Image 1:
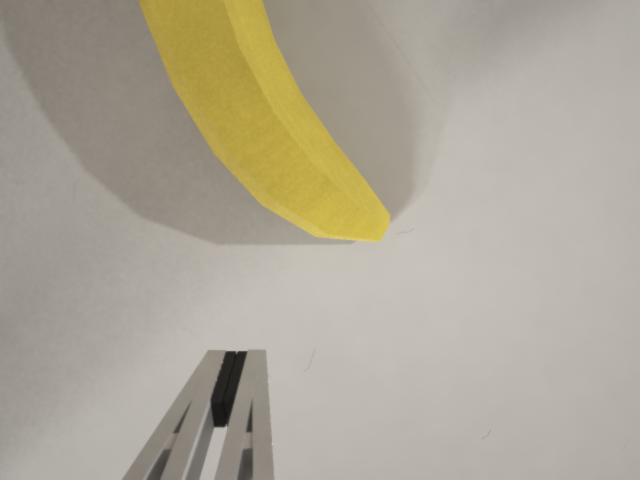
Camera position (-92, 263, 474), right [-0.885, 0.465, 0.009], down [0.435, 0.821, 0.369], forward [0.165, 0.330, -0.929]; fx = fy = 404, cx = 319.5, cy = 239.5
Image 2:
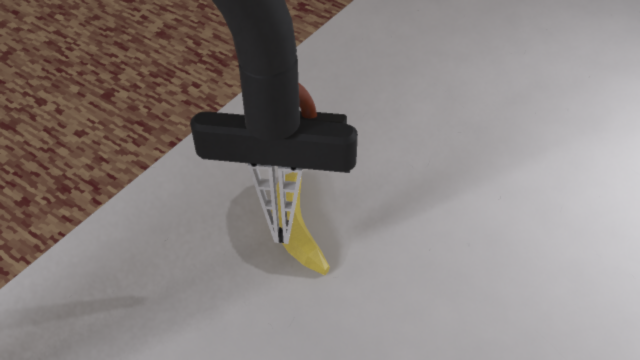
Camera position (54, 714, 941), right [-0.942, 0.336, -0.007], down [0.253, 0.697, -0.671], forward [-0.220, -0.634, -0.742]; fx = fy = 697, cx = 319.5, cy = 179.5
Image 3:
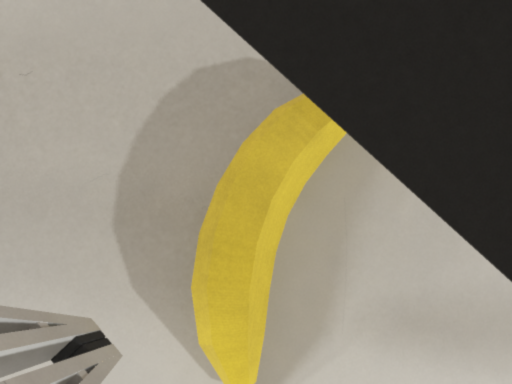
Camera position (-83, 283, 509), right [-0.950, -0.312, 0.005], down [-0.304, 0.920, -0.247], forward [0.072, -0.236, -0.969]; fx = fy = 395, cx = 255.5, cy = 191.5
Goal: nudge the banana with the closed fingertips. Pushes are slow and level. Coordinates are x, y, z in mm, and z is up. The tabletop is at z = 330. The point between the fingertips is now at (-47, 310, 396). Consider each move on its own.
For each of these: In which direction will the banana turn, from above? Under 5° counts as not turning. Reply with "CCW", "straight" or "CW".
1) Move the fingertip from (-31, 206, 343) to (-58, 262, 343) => CCW
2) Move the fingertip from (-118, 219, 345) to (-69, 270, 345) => CW
